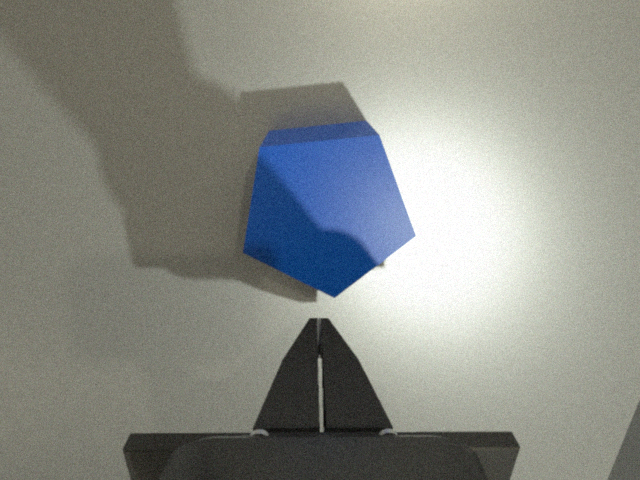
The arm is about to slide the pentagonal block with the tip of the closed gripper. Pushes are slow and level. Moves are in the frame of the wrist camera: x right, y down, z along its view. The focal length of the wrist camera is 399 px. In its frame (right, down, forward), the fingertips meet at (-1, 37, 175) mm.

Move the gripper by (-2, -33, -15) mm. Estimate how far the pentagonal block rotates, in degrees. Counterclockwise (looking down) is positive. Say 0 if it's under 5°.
0

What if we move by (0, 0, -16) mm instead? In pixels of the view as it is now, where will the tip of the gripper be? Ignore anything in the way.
(318, 332)
